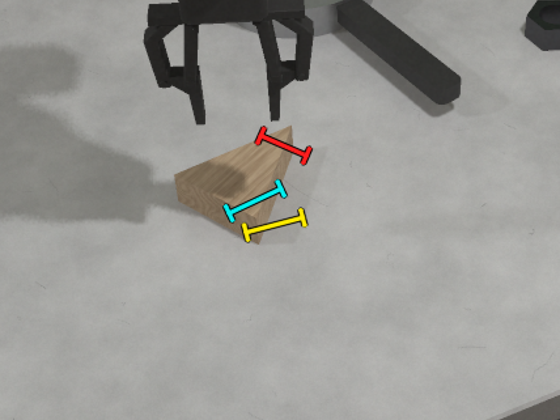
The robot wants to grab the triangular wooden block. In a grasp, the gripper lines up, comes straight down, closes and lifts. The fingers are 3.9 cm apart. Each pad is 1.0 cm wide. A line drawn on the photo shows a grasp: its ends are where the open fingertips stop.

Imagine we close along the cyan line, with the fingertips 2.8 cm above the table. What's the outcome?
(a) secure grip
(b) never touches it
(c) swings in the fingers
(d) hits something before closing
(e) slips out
b
